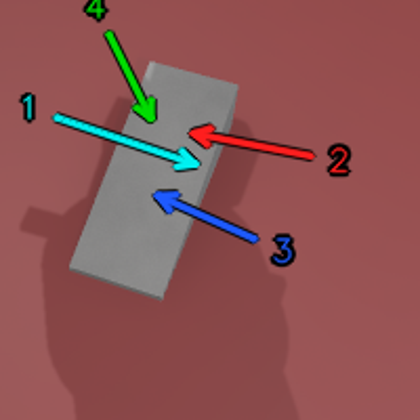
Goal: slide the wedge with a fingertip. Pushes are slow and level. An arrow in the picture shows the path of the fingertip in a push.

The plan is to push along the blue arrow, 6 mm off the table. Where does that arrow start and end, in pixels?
From [254, 239] to [157, 195]

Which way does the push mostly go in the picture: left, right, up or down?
left

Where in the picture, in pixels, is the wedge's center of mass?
[165, 158]

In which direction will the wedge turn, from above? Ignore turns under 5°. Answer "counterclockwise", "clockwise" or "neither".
clockwise
